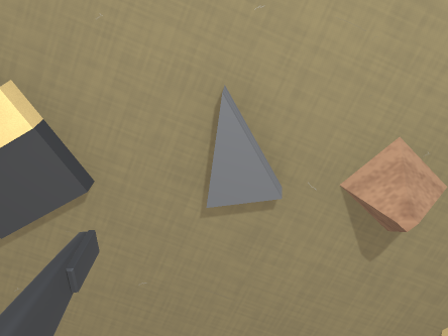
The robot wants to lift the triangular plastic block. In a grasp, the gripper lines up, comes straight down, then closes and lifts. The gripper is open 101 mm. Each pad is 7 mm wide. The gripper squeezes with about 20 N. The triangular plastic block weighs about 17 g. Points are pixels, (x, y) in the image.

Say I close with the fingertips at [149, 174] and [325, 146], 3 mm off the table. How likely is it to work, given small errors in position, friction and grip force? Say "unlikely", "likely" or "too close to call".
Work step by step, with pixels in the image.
Way in: clear.
The fingers overlap it by 10 mm from their tips.
Width at the pads: 30 mm
Once gripped, the pads press on it about 20° from head-on.
Weight: about 17 g
Center of mass: [238, 163], 0 mm horizontally from the middle of where it's gripped
The pads can hold that.
Answer: likely
